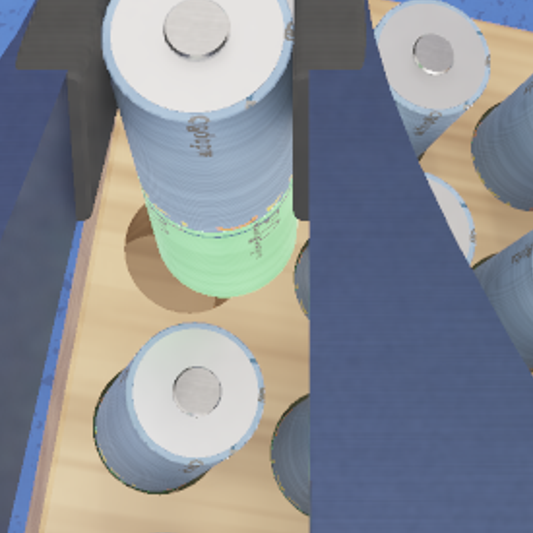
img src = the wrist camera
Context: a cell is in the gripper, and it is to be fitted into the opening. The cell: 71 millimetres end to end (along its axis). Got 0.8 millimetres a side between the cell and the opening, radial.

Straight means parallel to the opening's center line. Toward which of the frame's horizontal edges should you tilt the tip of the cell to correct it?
Toward the top edge

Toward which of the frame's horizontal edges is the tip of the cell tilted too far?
Toward the bottom edge

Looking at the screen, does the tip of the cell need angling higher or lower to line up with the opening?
Higher

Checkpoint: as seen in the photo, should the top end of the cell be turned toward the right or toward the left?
right

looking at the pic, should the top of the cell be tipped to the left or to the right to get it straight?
right

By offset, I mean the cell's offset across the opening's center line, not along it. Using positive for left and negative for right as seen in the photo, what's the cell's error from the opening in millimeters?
+1.5 mm

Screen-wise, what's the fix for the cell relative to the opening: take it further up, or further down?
Take it further up on the screen.

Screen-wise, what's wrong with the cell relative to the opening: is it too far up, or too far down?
It's too far down on the screen.
